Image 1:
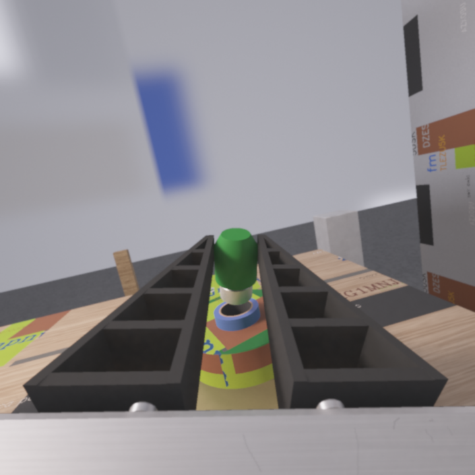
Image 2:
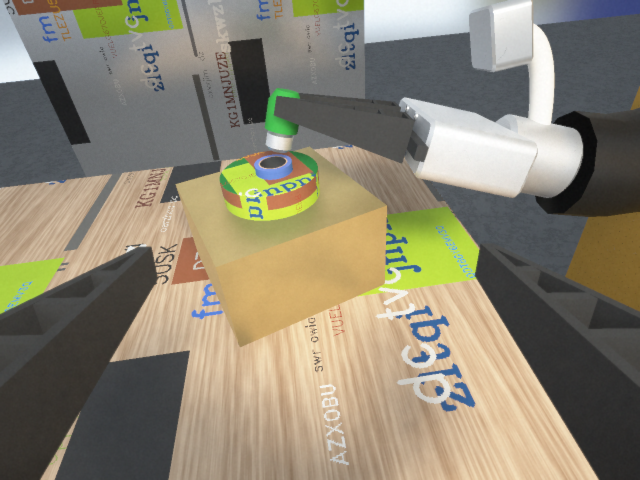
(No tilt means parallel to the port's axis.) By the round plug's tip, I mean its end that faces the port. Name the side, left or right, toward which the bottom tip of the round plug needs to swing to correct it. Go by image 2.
right
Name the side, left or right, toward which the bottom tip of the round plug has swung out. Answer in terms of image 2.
left
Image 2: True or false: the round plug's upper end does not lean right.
false
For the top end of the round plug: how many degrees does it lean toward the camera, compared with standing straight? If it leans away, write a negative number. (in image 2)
-8.0°
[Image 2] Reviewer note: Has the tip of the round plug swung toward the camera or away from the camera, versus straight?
The tip has swung 8.0° toward the camera.
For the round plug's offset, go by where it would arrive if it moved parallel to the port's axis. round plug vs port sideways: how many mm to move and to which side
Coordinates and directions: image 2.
4.8 mm, left
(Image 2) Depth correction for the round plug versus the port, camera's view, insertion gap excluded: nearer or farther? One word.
nearer
